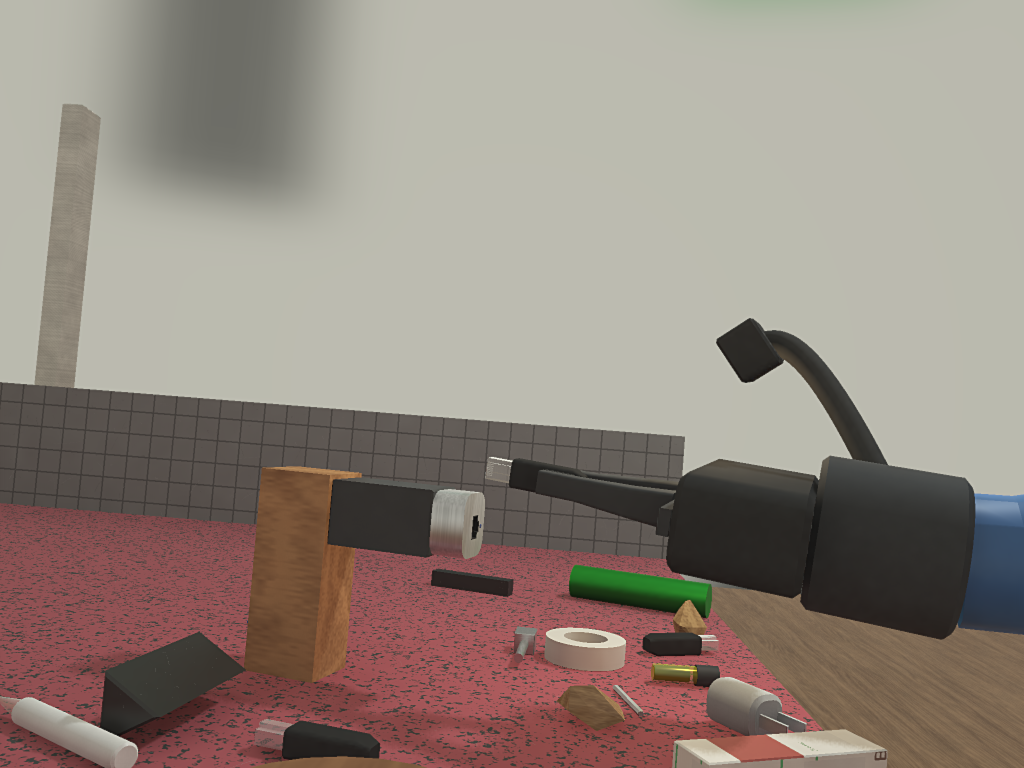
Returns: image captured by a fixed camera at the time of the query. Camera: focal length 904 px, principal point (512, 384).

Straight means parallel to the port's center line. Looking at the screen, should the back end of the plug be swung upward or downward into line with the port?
upward

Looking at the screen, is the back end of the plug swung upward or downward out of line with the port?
downward

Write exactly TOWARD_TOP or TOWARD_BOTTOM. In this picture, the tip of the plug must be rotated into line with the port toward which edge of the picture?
TOWARD_BOTTOM

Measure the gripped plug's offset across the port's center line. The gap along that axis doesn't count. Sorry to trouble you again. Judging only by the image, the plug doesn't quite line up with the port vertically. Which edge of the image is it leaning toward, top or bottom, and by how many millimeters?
Top, 33.0 mm
